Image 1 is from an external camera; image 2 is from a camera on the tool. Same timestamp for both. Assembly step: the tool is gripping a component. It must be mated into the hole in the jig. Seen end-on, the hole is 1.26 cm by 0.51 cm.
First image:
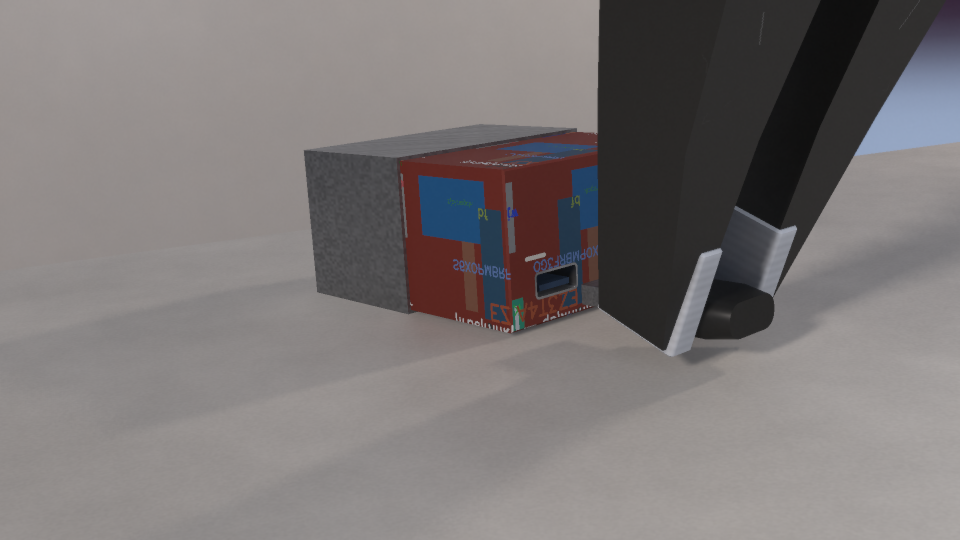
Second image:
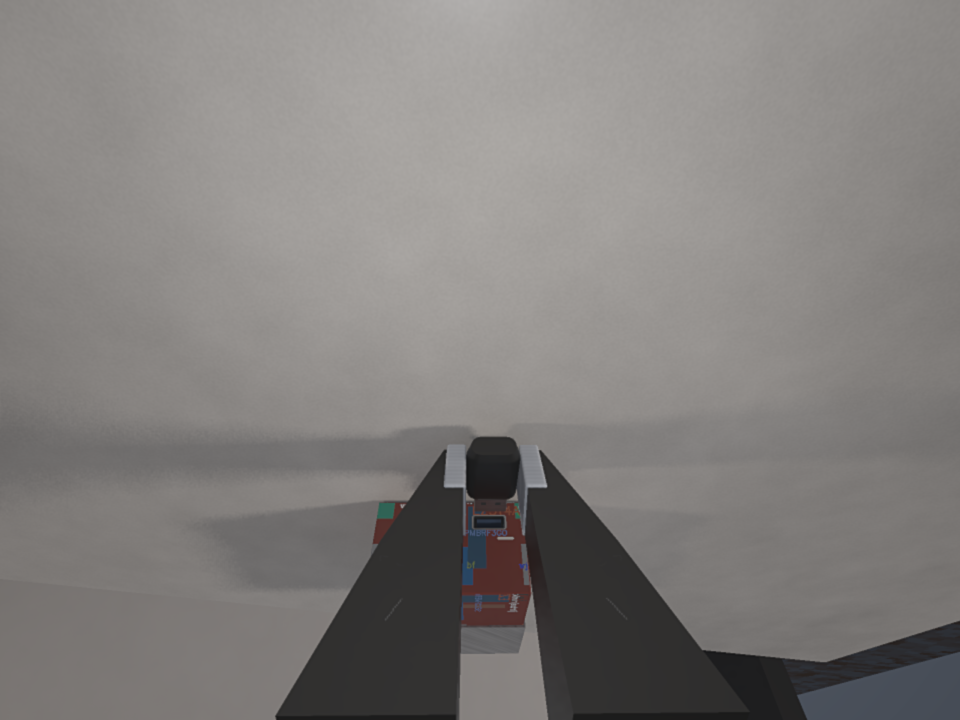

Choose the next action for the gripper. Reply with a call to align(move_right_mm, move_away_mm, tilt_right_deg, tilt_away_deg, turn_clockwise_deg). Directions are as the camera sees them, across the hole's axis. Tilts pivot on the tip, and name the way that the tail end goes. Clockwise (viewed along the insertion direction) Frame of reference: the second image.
align(0.1, 0.0, 0, 0, 0)
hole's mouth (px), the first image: (556, 280)
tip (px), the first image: (599, 288)
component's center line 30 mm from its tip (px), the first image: (714, 309)
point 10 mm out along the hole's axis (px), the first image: (590, 286)
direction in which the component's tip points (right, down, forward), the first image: [-0.67, -0.12, 0.73]
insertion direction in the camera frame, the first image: [-0.67, -0.12, 0.73]
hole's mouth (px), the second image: (489, 522)
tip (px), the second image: (489, 506)
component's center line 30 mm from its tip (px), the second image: (493, 461)
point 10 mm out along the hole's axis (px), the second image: (489, 509)
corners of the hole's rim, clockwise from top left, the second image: (473, 516), (504, 516), (505, 528), (473, 528)
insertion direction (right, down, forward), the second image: [-0.02, 0.72, 0.69]
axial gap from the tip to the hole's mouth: 13 mm
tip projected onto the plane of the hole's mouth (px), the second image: (488, 522)
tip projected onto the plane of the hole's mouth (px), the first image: (557, 280)
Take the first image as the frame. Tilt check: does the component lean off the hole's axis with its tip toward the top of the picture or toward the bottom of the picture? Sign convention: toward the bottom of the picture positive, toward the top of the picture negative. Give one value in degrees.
0.0
